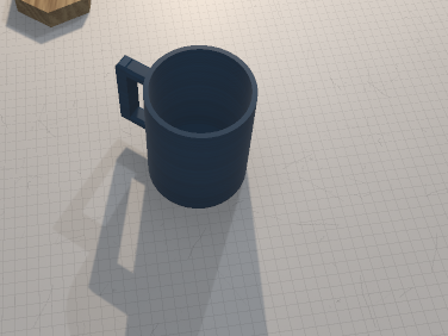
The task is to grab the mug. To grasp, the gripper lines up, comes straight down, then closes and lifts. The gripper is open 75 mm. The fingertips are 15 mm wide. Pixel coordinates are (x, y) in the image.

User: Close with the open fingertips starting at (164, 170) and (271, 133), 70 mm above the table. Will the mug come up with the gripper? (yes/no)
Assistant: no
